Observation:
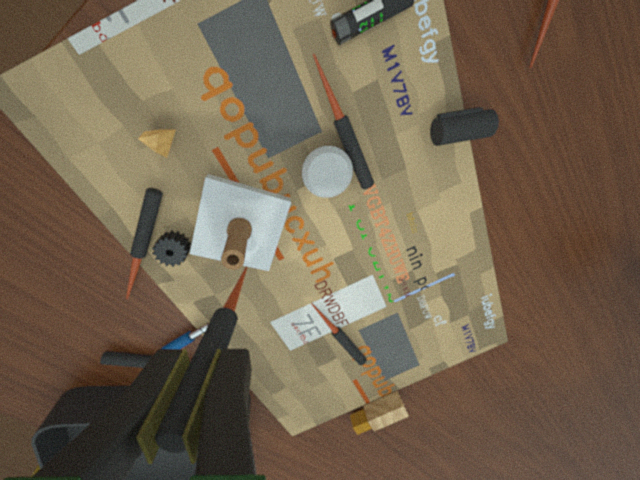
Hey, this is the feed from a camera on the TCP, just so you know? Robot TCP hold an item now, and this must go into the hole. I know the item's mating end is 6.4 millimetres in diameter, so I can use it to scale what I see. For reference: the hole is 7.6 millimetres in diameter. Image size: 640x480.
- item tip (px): [246, 267]
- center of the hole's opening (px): [232, 259]
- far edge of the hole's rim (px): [231, 265]
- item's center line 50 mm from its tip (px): [220, 328]
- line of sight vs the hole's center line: 29.6 degrees
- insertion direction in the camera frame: [-0.15, -0.43, 0.89]
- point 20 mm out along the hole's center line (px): [228, 277]
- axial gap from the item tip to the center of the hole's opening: 11.6 mm
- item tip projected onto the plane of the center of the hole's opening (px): [247, 257]
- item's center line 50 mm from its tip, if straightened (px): [238, 327]
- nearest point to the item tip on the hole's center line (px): [230, 269]
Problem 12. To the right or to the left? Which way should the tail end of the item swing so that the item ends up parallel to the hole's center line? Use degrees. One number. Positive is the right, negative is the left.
8.1
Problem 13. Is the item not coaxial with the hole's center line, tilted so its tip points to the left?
no
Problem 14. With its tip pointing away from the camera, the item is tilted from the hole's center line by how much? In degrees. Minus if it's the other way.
-2.5
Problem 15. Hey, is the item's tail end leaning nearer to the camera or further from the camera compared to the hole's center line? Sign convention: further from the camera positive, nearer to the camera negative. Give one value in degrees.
2.5
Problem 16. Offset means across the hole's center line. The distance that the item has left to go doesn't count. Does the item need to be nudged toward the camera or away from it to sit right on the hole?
Away from it
